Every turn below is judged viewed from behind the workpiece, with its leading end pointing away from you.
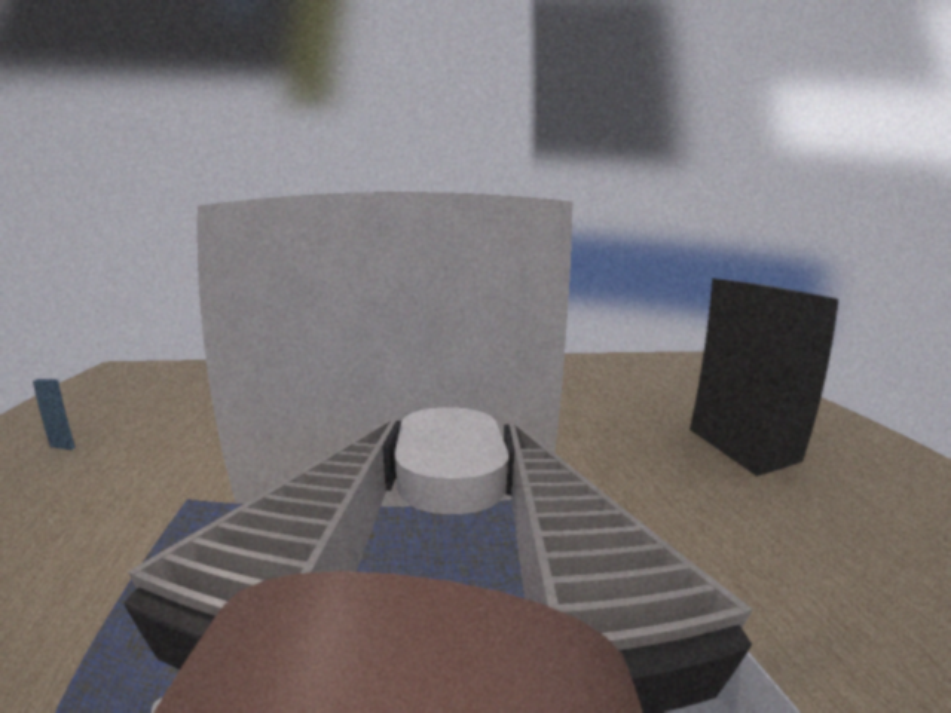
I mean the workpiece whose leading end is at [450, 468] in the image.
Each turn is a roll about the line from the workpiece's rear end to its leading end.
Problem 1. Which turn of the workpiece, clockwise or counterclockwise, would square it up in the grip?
Clockwise

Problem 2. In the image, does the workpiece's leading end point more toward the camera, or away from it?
Away

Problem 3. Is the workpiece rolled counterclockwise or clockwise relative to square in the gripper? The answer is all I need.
Counterclockwise
